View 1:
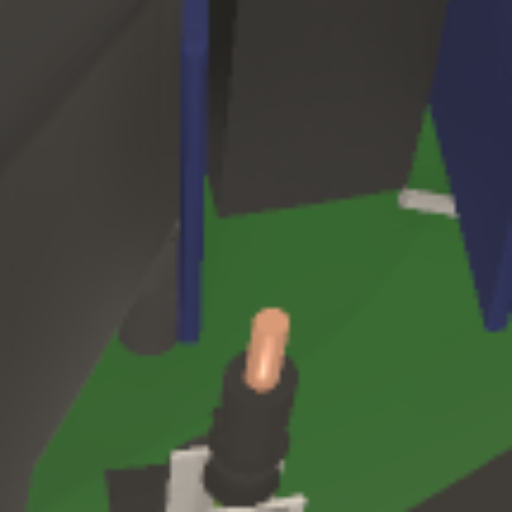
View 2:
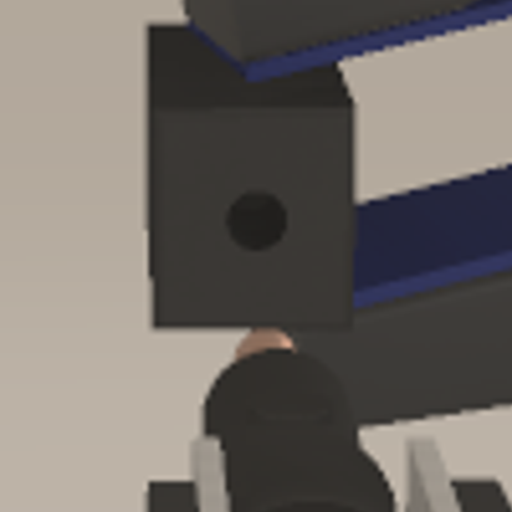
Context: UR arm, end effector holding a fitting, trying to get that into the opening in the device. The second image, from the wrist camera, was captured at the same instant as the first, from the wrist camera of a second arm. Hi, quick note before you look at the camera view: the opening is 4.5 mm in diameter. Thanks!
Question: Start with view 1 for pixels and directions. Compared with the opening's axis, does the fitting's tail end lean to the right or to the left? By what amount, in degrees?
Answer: 0 deg
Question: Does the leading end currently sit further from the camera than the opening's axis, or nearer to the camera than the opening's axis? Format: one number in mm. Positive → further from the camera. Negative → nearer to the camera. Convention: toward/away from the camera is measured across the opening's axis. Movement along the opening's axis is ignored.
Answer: 1.4
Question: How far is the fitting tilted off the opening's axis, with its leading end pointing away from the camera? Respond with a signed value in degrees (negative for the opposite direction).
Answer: 0
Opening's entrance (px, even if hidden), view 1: (291, 149)
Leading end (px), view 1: (271, 321)
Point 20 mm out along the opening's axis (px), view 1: (271, 275)
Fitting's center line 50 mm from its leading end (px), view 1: (236, 501)
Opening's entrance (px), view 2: (256, 221)
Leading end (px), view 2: (265, 358)
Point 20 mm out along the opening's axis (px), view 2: (272, 292)
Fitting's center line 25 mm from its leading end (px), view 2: (290, 491)
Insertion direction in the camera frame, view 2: [0.01, -0.27, 0.96]
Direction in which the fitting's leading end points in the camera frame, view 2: [0.01, -0.27, 0.96]
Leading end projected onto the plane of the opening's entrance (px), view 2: (242, 238)
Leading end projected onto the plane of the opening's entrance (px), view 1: (302, 140)
